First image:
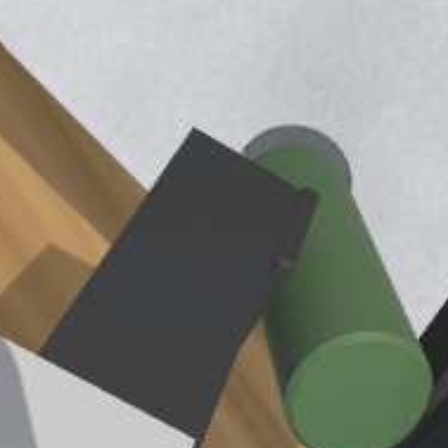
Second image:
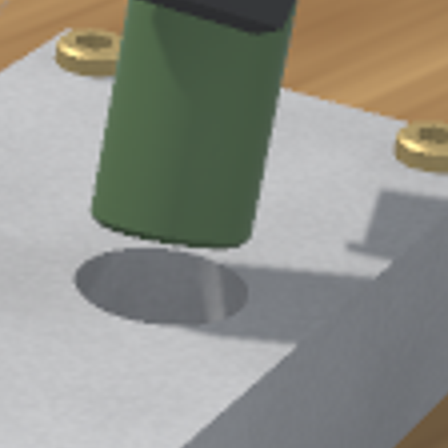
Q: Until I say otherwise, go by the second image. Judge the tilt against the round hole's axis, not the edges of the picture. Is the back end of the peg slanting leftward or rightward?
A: It slants rightward.
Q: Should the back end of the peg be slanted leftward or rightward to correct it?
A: It should be slanted leftward.
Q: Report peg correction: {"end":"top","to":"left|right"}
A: {"end":"top","to":"left"}
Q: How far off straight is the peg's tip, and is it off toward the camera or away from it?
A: 16°, toward the camera
